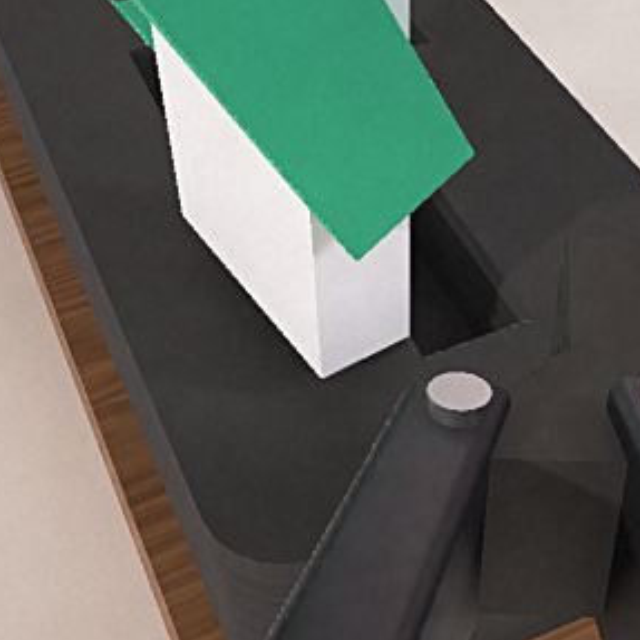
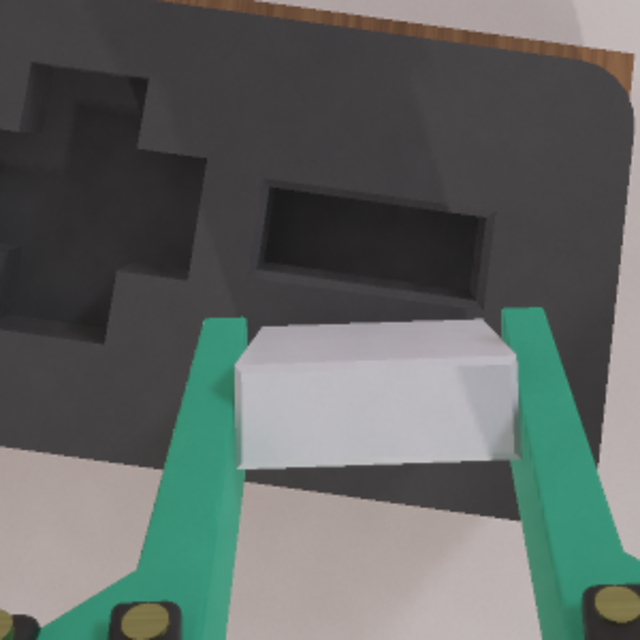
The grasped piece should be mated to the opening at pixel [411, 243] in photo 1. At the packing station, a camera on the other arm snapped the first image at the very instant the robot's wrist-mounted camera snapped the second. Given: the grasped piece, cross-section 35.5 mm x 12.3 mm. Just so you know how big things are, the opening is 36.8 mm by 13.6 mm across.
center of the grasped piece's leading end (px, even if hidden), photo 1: (290, 278)
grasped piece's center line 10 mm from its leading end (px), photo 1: (285, 218)
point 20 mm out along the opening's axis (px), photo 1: (406, 122)
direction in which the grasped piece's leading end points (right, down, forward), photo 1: [0.02, 0.68, 0.73]
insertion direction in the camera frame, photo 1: [0.05, 0.67, 0.74]
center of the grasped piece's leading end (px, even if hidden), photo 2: (373, 362)
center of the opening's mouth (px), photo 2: (372, 244)
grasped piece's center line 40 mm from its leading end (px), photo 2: (376, 401)
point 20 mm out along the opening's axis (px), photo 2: (372, 254)
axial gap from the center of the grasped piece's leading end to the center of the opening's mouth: 3.7 mm
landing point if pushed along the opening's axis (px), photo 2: (373, 358)
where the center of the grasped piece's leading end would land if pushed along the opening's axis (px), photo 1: (293, 298)
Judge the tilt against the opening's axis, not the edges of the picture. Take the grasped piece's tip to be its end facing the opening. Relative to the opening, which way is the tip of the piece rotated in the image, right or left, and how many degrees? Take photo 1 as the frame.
Left, 2 degrees
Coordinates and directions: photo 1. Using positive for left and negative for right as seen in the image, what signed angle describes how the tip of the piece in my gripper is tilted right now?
2°
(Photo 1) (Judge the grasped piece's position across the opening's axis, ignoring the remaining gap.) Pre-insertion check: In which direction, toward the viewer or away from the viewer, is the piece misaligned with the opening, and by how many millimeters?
Toward the viewer, 8.6 mm
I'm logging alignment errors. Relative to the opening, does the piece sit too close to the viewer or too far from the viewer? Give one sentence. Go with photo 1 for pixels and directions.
It sits too close to the viewer.
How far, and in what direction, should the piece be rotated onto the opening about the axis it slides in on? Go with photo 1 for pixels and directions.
10 degrees clockwise
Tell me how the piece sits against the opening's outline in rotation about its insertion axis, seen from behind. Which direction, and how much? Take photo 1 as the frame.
Counterclockwise, 10 degrees
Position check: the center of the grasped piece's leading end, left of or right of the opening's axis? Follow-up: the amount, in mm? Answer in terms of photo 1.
left, 16.1 mm
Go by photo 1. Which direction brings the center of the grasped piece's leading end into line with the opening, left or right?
right
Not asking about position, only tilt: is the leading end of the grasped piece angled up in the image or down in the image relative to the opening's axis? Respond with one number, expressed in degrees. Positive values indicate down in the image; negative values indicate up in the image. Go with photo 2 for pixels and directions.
2
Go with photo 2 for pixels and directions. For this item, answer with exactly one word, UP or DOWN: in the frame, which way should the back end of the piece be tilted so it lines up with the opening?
DOWN
